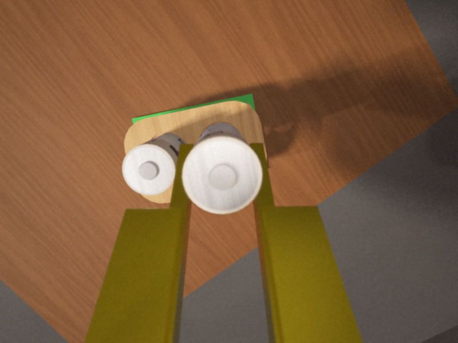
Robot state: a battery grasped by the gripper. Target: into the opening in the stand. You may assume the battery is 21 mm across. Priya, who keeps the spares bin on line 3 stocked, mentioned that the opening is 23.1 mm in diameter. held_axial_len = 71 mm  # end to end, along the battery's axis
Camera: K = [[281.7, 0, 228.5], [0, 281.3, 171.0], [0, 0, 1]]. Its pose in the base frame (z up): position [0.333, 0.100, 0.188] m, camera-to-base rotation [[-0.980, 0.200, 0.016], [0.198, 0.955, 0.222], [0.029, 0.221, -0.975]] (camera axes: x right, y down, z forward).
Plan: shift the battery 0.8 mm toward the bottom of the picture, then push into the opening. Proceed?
Yes. It's already straight, so go ahead.
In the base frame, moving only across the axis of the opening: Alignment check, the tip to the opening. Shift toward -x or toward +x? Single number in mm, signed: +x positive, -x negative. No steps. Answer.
0.4
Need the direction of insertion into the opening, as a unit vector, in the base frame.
[0.00, 0.00, -1.00]
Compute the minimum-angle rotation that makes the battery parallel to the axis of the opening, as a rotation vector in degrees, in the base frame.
[0, 0, 0]
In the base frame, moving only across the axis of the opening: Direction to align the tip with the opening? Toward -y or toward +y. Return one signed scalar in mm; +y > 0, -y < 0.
0.8
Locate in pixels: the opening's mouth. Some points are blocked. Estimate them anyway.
(220, 143)
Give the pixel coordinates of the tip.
(221, 143)
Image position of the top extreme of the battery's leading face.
(221, 122)
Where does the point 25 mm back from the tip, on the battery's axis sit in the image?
(221, 151)
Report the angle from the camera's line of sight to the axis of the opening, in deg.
7
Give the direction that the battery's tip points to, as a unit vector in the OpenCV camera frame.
[-0.03, -0.22, 0.97]
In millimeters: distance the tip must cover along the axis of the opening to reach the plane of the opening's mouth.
Can't tell exactly from nearly end-on: about 0 to 16 mm. A look from the side would help.
